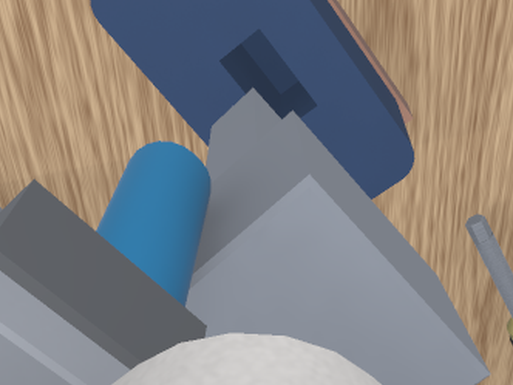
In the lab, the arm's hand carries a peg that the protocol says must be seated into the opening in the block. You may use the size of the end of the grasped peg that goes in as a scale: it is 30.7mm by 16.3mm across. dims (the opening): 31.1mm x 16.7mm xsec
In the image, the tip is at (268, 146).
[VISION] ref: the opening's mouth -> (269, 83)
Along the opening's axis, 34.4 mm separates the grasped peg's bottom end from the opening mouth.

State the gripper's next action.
Swing the peg's tail end 3° to the left and 7° away from the viewer, pivoting on its tip. Turn it 4° clockwise, as seen from its tail end. Shift the peg 1.4 mm to the left and 7.3 mm toward the viewer. Then guide it straight in.
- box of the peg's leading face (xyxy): [211, 87, 322, 200]
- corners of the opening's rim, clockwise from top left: (219, 61), (259, 28), (317, 105), (278, 134)
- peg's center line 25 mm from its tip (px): (271, 173)
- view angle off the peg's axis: 16°
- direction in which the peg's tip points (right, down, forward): [-0.07, -0.48, 0.87]
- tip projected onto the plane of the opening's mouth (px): (271, 105)
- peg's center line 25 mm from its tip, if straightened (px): (265, 183)
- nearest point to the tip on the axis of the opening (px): (265, 121)
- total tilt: 8°
